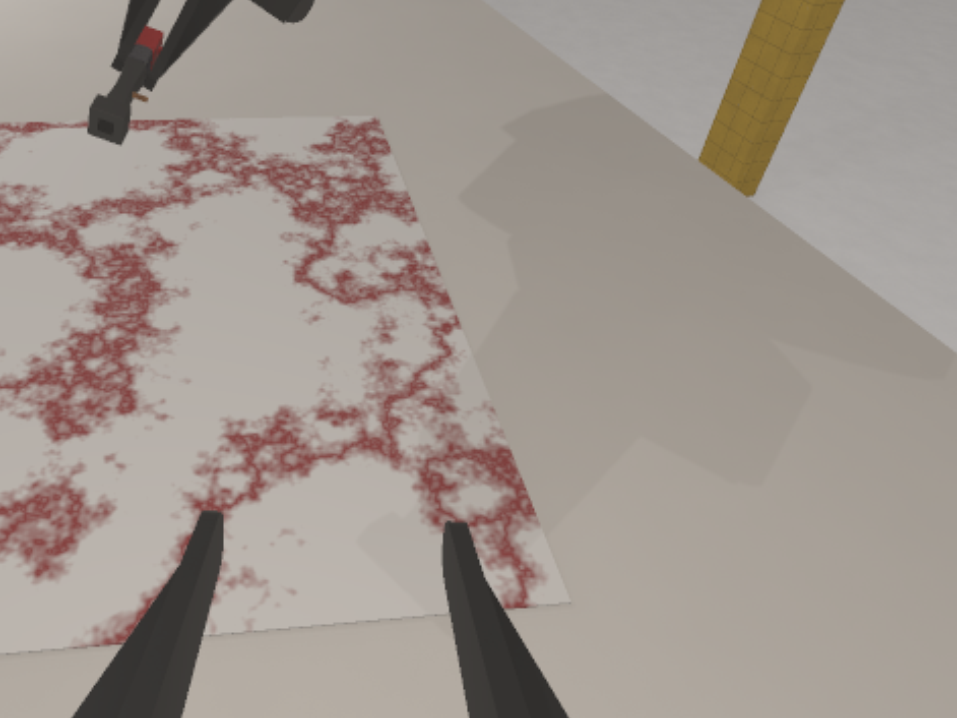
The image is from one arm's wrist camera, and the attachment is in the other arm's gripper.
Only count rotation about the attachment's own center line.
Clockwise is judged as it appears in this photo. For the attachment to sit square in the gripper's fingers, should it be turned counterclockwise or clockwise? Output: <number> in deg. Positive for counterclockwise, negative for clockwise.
-15

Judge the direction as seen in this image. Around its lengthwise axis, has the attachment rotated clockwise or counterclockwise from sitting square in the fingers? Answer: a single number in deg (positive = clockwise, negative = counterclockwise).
-15

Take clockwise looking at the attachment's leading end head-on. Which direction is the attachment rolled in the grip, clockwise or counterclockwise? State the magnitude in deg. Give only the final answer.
Counterclockwise, 15°

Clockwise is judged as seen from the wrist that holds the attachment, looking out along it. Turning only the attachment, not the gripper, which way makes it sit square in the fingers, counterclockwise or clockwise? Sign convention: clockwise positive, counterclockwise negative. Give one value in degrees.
-15
